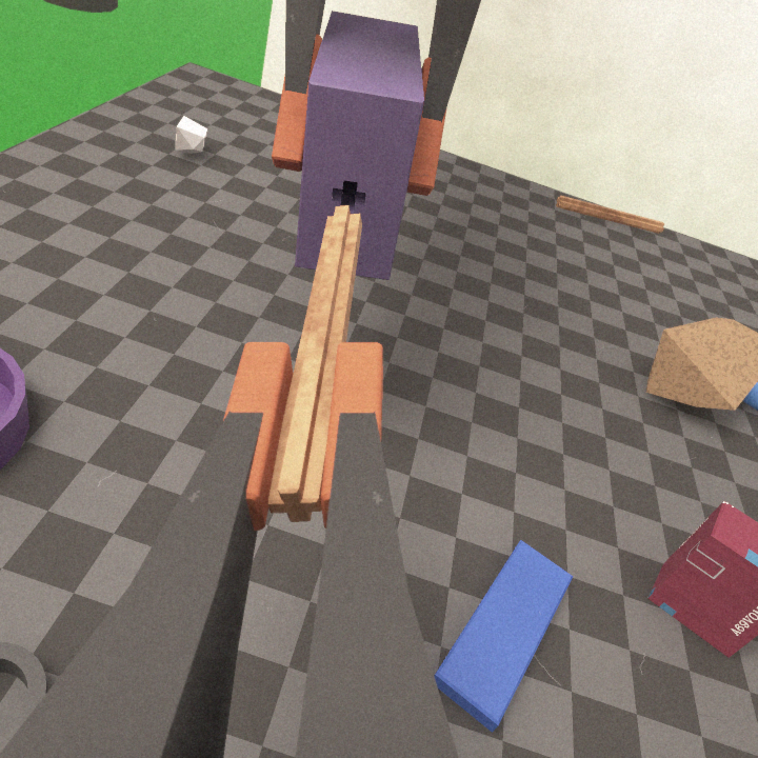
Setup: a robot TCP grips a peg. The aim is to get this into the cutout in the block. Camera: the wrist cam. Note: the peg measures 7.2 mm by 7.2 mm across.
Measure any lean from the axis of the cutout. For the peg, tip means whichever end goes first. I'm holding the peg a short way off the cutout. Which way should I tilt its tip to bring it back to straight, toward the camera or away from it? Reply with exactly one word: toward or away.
away
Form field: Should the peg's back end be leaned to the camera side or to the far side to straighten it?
The back end should be leaned 2° to the camera side.
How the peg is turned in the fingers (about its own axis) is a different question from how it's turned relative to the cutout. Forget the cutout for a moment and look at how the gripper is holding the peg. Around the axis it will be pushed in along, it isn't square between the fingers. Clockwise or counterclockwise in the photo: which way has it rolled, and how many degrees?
counterclockwise, 7 degrees
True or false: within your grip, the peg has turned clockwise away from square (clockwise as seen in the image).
False
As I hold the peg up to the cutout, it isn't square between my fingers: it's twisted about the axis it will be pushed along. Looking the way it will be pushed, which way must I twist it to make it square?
Clockwise
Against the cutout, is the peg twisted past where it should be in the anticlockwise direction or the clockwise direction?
anticlockwise
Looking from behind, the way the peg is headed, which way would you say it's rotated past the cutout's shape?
Counterclockwise.
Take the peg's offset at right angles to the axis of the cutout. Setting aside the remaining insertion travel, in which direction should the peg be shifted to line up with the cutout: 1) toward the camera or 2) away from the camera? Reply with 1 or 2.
1
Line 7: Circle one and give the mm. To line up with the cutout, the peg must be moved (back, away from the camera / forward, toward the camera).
Forward, toward the camera, 2 mm
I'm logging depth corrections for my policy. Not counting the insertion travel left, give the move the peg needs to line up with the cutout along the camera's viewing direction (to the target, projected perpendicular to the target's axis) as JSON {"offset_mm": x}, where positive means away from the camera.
{"offset_mm": -2}
